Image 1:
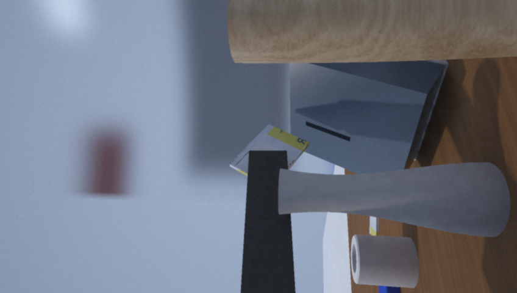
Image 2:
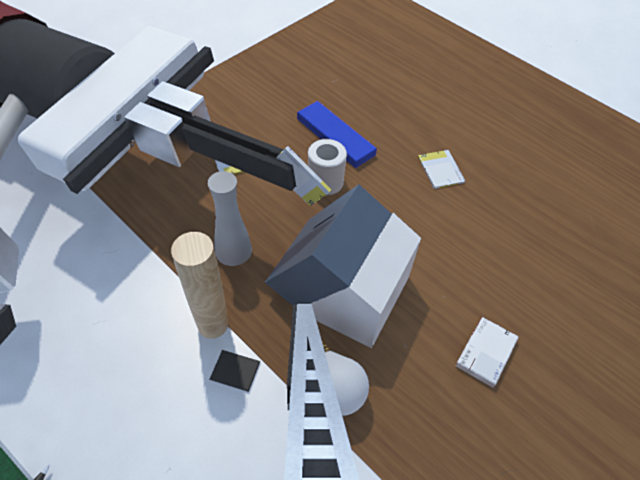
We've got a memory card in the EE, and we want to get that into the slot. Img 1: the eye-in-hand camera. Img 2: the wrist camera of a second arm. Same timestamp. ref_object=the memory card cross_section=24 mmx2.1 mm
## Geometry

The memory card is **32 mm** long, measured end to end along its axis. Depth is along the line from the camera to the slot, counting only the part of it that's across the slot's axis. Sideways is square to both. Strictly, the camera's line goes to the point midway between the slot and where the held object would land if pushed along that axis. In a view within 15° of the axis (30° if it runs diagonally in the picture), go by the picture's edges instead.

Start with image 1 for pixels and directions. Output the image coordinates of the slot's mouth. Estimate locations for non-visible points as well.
x=327, y=131
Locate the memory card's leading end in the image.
x=288, y=134
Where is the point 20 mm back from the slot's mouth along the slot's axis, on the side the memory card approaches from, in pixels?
x=306, y=154
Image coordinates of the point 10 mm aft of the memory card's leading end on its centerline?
x=277, y=146
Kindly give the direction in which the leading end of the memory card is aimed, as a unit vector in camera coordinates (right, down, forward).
[0.59, -0.61, 0.52]
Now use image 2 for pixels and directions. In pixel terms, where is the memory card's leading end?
x=320, y=198
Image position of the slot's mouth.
x=323, y=221
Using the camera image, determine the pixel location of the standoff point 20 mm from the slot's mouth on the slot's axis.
x=296, y=198
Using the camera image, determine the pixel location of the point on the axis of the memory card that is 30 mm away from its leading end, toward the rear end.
x=280, y=158
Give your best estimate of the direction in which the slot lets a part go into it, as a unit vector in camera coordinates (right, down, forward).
[0.74, 0.64, 0.20]
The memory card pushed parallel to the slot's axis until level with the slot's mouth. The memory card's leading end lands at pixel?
x=336, y=212
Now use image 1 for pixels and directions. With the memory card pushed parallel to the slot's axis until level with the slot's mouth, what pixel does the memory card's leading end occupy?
x=301, y=121
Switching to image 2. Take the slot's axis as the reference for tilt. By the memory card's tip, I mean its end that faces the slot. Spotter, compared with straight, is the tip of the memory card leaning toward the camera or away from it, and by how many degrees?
Toward the camera, 2.2°
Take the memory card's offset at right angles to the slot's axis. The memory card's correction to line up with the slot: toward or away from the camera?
Away
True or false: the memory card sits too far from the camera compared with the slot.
False
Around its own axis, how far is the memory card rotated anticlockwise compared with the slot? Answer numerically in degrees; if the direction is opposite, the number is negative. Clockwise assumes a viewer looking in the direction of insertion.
-3.9
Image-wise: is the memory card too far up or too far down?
Too far up
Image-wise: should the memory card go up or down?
Down
